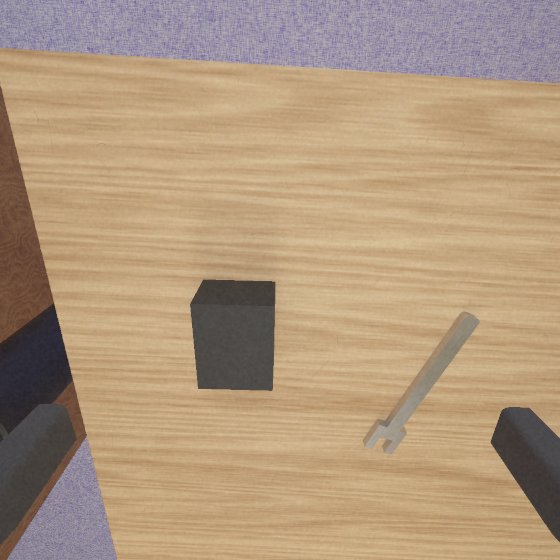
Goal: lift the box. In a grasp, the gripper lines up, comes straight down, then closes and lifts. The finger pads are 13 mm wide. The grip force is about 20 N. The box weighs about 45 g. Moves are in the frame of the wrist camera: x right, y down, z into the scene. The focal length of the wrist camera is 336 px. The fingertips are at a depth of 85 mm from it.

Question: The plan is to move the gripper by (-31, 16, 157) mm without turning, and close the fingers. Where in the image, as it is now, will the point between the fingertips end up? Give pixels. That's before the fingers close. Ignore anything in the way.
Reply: (237, 353)

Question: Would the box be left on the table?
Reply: Yes.

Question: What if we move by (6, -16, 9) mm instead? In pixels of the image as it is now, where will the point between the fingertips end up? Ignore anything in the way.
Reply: (304, 353)

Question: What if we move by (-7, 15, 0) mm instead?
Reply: (254, 484)

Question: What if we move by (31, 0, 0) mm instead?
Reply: (403, 425)
